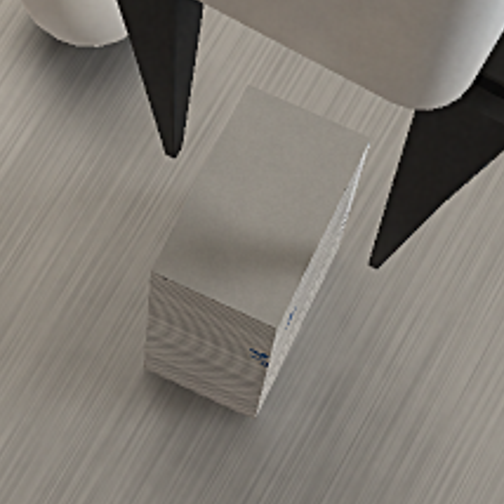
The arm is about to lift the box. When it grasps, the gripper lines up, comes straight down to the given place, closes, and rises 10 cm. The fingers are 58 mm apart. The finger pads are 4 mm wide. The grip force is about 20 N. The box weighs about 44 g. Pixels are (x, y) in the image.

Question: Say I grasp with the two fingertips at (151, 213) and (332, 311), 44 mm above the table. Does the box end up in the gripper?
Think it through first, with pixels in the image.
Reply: Way in: clear.
The fingers overlap it by 36 mm from their tips.
Width at the pads: 36 mm
Once gripped, the pads press on it head-on.
Weight: about 44 g
Center of mass: (251, 259), 4 mm horizontally from the middle of where it's gripped
The pads can hold that.
Answer: Yes.
